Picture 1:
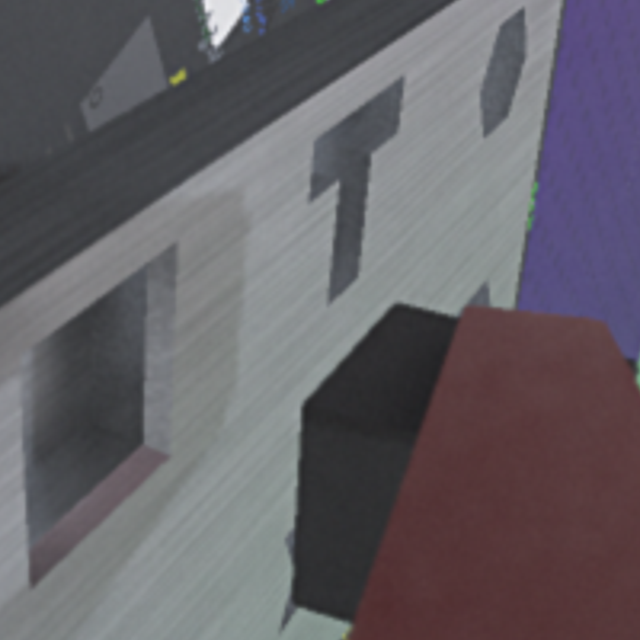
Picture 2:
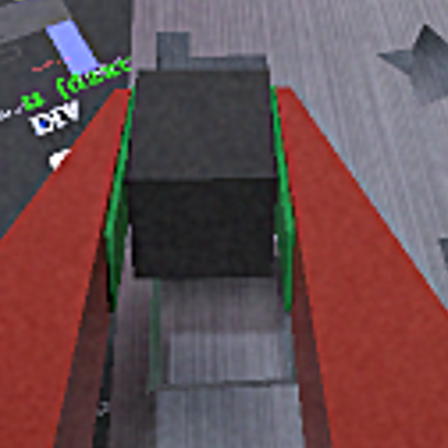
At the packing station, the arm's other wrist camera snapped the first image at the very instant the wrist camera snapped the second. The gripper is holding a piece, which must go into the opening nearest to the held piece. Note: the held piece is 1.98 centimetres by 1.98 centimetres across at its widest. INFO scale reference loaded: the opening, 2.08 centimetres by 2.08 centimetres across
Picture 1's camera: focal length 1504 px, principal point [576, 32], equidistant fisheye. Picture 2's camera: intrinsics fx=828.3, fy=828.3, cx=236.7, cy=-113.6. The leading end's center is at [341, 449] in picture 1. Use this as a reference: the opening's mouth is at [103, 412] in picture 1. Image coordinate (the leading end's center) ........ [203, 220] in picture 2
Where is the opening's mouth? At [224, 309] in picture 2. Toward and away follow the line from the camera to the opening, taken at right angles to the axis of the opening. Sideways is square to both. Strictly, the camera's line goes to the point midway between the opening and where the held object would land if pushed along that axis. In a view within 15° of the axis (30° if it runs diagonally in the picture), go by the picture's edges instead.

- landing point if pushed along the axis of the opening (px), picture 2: [200, 300]
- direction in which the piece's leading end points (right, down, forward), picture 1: [-0.96, -0.19, 0.21]
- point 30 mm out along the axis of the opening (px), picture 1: [408, 525]
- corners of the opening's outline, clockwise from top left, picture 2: [162, 253], [279, 250], [293, 372], [161, 377]
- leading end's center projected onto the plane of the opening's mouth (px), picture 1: [114, 366]

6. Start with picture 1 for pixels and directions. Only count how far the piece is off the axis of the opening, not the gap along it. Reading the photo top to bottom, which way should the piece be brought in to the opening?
Toward the bottom

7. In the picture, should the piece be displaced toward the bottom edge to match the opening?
Yes

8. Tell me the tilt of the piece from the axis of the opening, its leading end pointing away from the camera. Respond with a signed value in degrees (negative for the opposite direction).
-1

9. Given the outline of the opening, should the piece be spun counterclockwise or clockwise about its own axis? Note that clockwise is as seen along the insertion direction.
counterclockwise

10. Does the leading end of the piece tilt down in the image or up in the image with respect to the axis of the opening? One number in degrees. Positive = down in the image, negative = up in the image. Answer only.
3

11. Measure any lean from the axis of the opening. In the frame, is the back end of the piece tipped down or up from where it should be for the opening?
up
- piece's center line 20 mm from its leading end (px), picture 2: [202, 129]

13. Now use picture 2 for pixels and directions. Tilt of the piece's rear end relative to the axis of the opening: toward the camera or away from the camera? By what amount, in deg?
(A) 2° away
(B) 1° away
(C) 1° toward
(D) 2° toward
A
